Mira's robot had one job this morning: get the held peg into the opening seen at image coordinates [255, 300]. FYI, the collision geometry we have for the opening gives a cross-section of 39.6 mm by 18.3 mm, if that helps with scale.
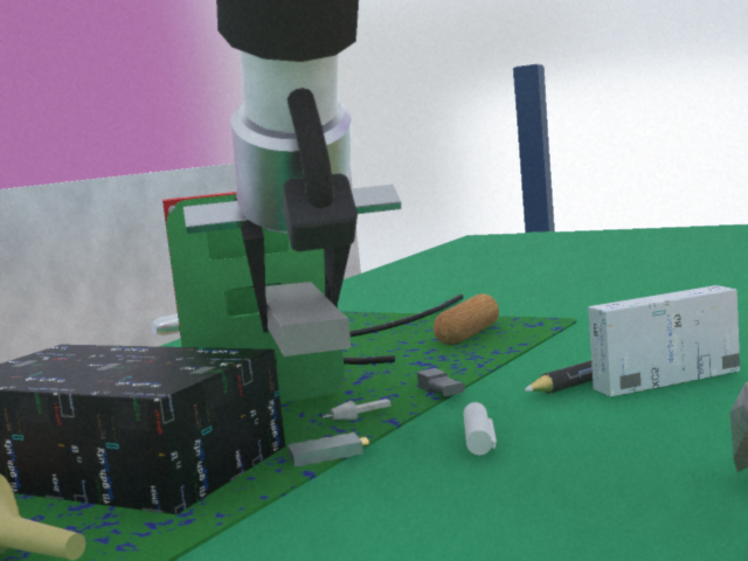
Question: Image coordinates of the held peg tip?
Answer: x=285, y=297
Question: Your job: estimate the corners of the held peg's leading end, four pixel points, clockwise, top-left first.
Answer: x=255, y=287, x=311, y=281, x=313, y=306, x=258, y=312
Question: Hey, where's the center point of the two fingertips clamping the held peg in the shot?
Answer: x=296, y=321
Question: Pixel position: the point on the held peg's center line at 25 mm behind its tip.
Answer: x=290, y=303
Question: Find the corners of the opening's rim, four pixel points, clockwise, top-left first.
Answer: x=225, y=291, x=282, y=283, x=284, y=309, x=228, y=316
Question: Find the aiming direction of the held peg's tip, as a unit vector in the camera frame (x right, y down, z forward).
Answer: [-0.24, -0.16, 0.96]
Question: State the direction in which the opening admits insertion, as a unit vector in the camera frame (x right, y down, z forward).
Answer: [-0.22, -0.13, 0.97]
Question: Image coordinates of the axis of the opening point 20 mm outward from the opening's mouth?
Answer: x=258, y=304
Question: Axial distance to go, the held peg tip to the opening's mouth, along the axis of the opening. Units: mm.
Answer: Unclear when looking along the axis: probably 0 to 48 mm. A side view would settle it.
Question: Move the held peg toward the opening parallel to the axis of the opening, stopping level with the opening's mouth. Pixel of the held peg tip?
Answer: x=284, y=296
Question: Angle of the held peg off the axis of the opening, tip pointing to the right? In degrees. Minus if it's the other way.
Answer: -1
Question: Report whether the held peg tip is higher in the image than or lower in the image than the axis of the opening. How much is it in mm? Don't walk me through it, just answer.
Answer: 2.2 mm higher
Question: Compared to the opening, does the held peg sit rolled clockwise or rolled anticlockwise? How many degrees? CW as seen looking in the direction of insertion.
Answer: 2 deg clockwise
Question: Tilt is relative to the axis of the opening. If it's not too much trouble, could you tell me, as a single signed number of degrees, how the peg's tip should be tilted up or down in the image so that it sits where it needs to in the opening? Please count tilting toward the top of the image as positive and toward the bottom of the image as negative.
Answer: -2°
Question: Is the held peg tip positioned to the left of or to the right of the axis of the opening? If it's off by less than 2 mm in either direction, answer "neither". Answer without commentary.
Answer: Right
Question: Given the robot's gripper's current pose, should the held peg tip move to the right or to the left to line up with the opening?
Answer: Left
